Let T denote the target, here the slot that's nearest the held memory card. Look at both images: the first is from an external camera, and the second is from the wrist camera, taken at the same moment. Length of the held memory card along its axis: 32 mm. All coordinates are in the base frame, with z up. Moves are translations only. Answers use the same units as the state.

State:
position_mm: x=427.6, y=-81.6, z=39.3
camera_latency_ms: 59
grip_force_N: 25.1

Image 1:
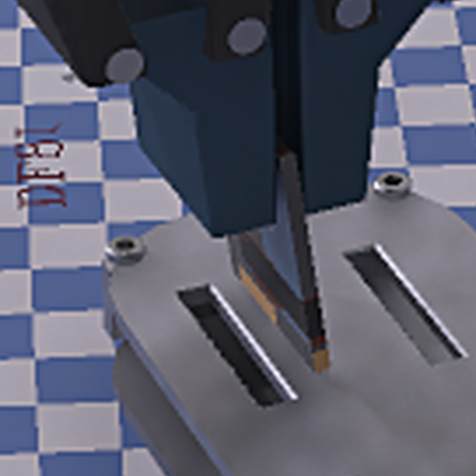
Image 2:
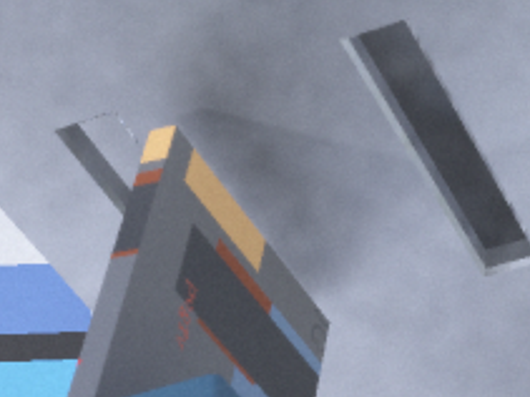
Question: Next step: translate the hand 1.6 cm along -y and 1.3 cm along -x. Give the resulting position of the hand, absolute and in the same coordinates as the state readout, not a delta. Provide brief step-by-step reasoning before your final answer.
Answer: Now at x=427.6, y=-81.6, z=39.3
Move by x=-13.0, y=-16.0, z=0.0
x: 427.6 - 13.0 = 414.6
y: -81.6 - 16.0 = -97.6
z: 39.3 + 0.0 = 39.3
=> x=414.6, y=-97.6, z=39.3
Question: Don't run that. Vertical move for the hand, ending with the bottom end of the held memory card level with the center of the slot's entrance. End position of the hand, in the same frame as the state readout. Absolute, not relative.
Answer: x=427.6, y=-81.6, z=37.6
